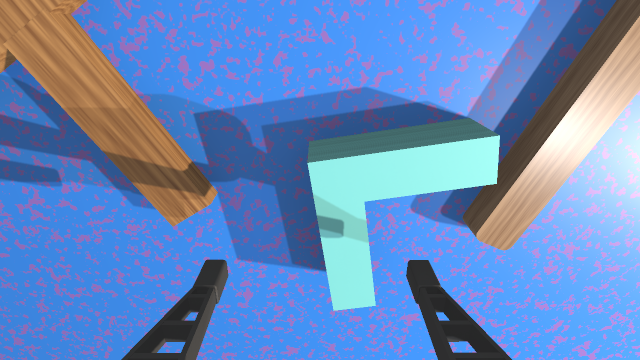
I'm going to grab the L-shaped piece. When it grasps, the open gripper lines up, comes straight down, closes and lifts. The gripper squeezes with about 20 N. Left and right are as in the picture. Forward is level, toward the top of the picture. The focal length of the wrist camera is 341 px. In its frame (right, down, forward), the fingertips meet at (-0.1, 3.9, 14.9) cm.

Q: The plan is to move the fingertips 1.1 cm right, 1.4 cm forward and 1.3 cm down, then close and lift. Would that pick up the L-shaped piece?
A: No.
